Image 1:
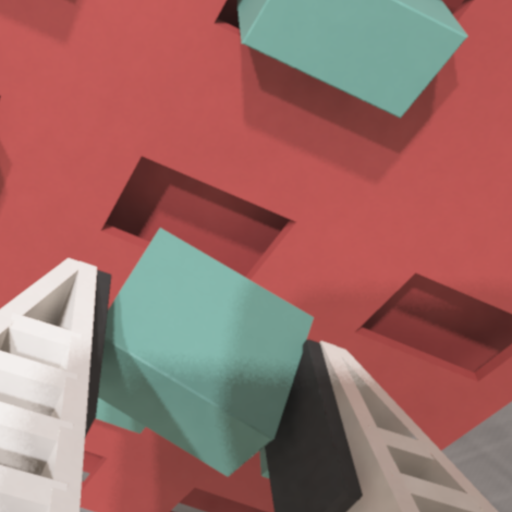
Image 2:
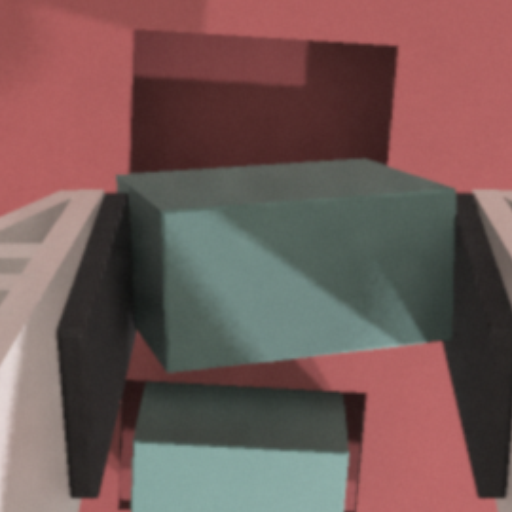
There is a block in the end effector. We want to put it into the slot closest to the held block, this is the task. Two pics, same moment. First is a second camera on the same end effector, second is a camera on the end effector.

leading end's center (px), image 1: (218, 296)
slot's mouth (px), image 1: (196, 226)
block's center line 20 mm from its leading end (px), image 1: (167, 400)
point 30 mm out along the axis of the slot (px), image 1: (193, 354)
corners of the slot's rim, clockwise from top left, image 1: (141, 155), (296, 222), (243, 288), (100, 230)
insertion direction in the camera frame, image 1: [0.11, -0.64, 0.76]
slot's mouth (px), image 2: (260, 115)
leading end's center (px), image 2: (245, 232)
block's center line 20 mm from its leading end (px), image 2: (311, 275)
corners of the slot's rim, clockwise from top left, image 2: (131, 28), (398, 45), (384, 198), (127, 183)
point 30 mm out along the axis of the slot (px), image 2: (255, 196)
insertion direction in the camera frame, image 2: [-0.01, -0.28, 0.96]
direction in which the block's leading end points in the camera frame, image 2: [-0.30, -0.12, 0.95]
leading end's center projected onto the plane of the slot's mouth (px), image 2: (250, 165)
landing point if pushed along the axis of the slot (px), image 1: (216, 204)
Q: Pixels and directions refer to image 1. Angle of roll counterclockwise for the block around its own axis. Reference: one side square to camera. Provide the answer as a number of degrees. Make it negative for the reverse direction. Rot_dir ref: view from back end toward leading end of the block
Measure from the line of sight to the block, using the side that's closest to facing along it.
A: -7
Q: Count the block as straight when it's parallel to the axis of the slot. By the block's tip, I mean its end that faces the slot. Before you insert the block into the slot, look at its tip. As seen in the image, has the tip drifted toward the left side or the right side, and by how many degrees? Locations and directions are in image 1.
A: The right side, 19 degrees
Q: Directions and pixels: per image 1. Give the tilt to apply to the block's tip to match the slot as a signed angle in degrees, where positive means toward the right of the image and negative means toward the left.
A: -19°
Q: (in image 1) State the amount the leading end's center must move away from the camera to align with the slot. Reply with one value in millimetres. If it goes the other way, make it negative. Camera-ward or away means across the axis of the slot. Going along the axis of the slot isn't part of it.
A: 4.8
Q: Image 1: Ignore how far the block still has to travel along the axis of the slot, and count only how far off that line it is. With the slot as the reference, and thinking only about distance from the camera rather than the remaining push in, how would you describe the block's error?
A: Closer to the camera than the target
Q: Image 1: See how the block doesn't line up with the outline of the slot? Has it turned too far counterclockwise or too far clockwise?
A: counterclockwise
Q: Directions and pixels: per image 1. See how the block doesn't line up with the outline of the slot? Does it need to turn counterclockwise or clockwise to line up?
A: clockwise
